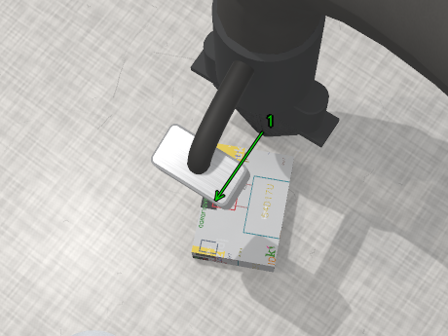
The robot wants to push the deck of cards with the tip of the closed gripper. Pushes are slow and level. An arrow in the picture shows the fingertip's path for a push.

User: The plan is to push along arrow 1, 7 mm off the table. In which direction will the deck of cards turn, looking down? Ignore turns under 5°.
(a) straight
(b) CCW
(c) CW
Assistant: b
